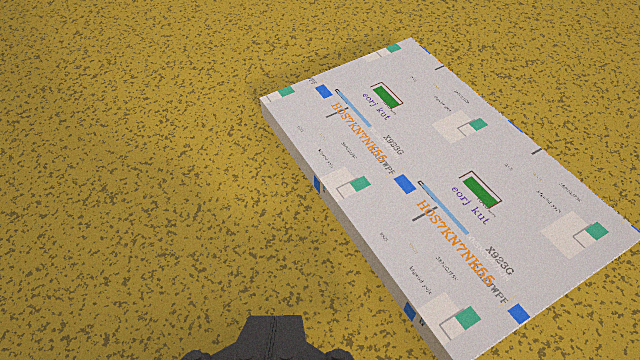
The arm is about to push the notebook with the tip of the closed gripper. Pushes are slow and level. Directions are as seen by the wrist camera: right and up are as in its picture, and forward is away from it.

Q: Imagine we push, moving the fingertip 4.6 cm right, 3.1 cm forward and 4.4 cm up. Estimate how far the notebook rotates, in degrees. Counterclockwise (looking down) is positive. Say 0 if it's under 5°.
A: 0
